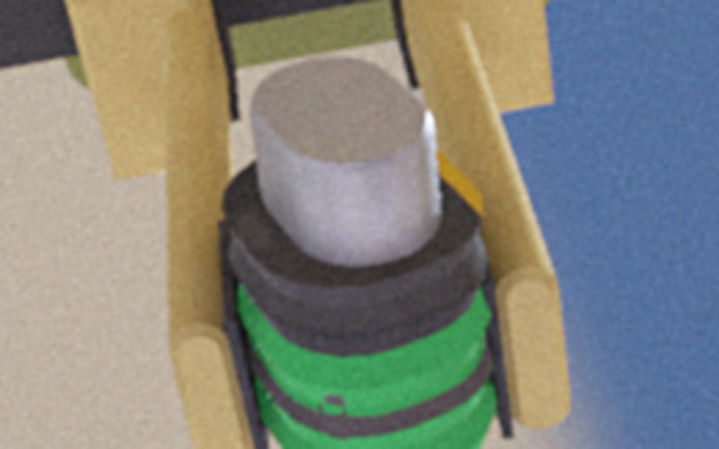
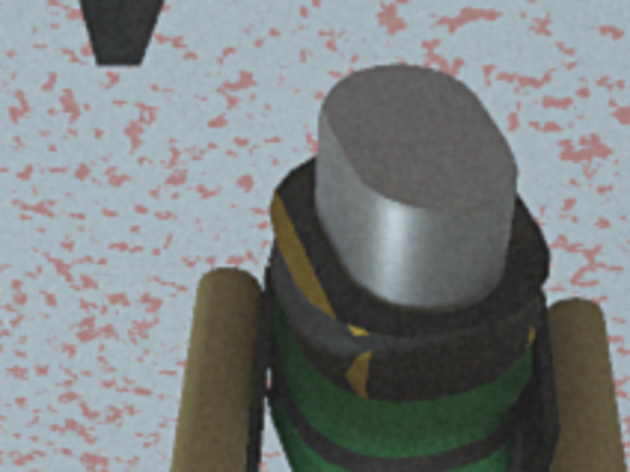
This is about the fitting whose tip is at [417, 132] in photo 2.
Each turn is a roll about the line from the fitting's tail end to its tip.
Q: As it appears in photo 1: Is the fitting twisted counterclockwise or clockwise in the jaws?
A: Counterclockwise
